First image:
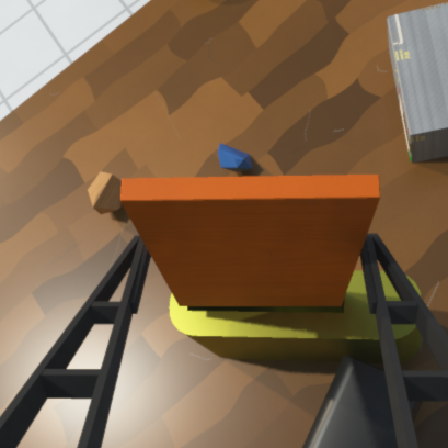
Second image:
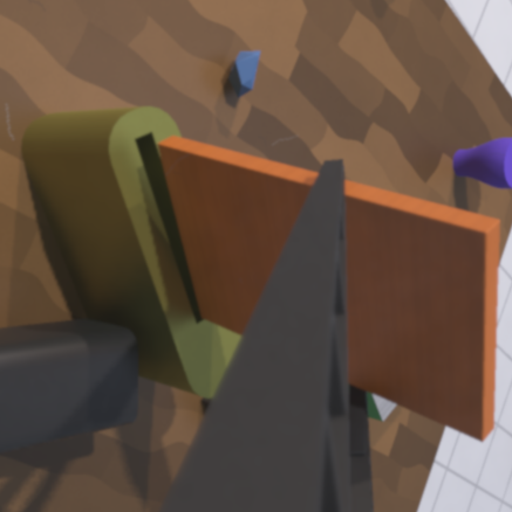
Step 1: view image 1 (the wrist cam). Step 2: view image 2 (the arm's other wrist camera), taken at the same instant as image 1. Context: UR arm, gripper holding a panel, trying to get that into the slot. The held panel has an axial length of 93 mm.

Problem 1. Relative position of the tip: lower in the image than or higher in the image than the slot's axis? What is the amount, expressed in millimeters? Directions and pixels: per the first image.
Higher, 0.2 mm
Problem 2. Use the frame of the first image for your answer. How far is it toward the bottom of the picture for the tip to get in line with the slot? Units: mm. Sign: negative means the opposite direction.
0.2
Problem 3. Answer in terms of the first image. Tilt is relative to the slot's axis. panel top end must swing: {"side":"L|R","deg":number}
{"side":"L","deg":11}
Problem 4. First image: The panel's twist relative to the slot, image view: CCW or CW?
CCW
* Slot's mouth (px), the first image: (263, 303)
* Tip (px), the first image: (259, 298)
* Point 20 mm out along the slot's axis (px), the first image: (250, 287)
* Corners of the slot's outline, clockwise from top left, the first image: (188, 294), (344, 295), (343, 312), (186, 310)
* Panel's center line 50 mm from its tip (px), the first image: (255, 252)
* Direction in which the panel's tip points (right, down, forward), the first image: [0.07, 0.29, 0.95]
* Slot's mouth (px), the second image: (175, 232)
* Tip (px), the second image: (187, 233)
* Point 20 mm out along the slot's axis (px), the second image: (222, 237)
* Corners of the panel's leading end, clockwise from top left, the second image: (156, 143), (172, 135), (214, 308), (201, 318)
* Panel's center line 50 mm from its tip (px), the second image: (329, 283)
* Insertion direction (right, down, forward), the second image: [-0.74, -0.14, 0.66]
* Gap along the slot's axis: 5.4 mm
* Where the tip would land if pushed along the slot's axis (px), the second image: (175, 231)
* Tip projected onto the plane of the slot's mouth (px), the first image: (263, 302)
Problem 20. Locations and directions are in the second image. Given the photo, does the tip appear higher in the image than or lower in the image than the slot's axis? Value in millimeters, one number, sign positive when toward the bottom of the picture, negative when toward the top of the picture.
-0.3
